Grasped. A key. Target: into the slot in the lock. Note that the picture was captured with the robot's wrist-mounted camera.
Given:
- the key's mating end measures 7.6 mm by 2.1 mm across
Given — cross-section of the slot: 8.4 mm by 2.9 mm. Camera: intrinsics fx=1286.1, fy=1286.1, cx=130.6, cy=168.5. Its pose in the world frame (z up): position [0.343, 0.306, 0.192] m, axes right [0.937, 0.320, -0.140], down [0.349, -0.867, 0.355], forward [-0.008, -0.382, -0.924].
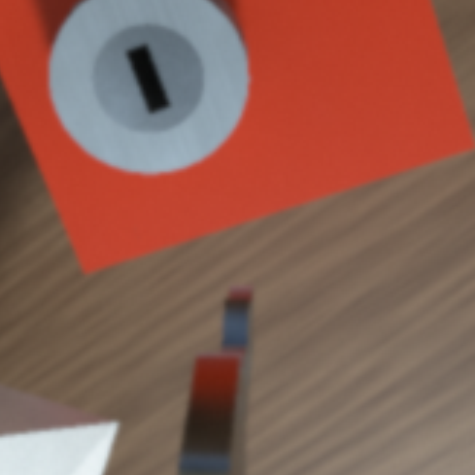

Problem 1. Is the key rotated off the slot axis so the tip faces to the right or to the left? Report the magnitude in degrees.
Right, 3°
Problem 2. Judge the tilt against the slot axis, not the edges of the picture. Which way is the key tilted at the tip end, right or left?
Right
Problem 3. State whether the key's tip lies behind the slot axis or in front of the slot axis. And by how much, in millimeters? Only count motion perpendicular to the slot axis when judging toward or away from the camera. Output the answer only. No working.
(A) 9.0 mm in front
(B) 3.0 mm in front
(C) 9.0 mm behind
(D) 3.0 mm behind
C
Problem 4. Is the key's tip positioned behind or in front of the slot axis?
Behind
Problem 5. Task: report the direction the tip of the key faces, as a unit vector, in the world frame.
[-0.01, -0.02, -1.00]
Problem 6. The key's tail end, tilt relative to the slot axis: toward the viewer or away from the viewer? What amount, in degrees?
Away, 1°
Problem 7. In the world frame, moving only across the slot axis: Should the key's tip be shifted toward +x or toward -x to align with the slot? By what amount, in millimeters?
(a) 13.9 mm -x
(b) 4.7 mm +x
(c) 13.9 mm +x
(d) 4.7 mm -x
a
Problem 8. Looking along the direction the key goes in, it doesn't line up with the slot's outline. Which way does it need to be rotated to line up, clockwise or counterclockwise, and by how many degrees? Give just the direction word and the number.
counterclockwise 18
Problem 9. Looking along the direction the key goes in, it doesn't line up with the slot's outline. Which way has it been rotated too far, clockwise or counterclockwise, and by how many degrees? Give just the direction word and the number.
clockwise 18
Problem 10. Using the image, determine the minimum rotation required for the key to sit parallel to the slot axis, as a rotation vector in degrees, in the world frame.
[-2, 3, 0]
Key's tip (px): (242, 296)
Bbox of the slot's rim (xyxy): [124, 43, 171, 114]
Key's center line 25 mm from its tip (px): (226, 440)
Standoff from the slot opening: 40.1 mm
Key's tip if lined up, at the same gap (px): (122, 196)
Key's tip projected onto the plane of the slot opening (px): (239, 157)
